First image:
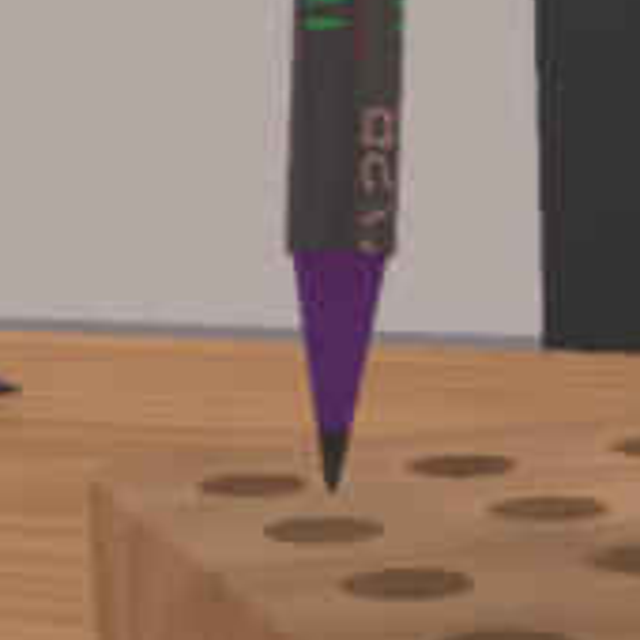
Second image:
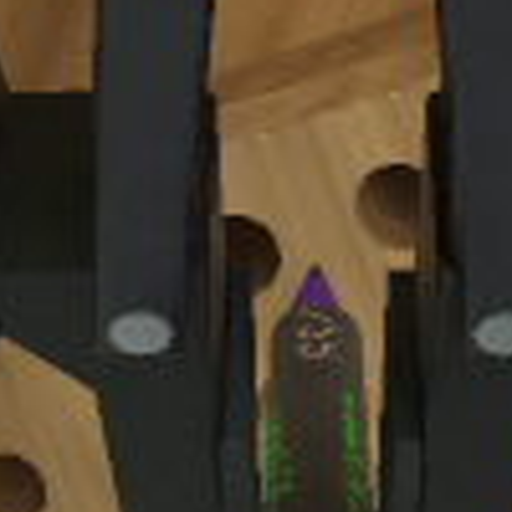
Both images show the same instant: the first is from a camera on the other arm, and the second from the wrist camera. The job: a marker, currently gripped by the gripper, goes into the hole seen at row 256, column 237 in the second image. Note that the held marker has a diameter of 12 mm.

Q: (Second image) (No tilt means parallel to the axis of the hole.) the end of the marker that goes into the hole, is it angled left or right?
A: left

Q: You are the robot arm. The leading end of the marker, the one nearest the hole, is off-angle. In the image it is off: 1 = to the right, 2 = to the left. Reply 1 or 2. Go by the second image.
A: 2

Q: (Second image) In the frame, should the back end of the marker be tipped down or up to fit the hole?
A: up

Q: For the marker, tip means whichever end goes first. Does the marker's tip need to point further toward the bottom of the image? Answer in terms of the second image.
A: Yes

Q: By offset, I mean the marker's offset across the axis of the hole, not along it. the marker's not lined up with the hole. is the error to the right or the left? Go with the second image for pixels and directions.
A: to the right
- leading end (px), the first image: (331, 490)
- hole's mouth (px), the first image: (323, 530)
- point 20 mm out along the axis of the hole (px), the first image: (316, 337)
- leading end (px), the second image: (315, 268)
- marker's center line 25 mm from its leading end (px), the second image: (316, 345)
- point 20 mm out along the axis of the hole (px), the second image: (202, 305)
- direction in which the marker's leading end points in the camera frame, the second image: [0.00, -0.54, 0.84]
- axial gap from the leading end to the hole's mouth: 2 mm
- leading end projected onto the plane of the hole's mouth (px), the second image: (317, 264)
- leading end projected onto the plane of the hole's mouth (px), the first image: (332, 505)

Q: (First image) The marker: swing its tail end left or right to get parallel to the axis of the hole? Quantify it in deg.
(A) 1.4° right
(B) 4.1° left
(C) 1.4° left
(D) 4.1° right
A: B

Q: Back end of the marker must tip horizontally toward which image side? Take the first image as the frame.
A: Left

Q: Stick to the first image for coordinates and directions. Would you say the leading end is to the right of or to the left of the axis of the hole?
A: right
